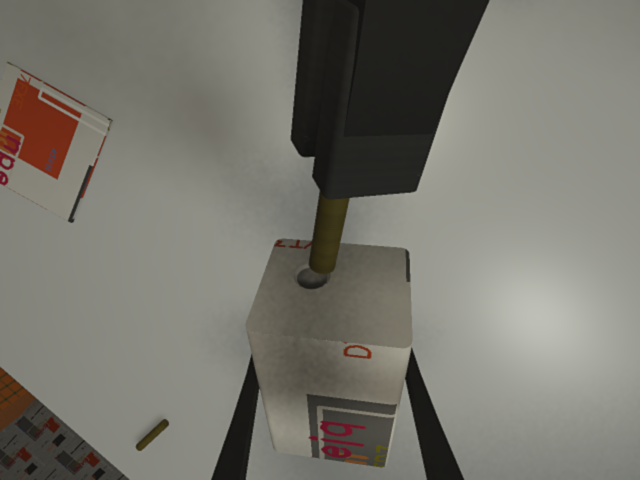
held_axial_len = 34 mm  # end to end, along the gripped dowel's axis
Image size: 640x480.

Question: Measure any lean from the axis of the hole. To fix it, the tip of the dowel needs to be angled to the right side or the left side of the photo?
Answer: It needs to be angled to the right side.
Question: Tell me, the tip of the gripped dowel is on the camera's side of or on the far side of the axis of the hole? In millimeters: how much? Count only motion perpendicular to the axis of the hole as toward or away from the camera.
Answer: 3.1 mm to the far side
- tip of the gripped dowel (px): (321, 264)
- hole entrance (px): (312, 275)
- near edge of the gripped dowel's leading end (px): (322, 274)
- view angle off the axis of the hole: 45°
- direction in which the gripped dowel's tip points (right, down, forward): [-0.13, 0.76, 0.63]
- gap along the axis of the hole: 0.7 mm
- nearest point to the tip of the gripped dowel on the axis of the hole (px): (311, 273)
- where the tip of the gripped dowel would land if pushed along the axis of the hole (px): (321, 266)
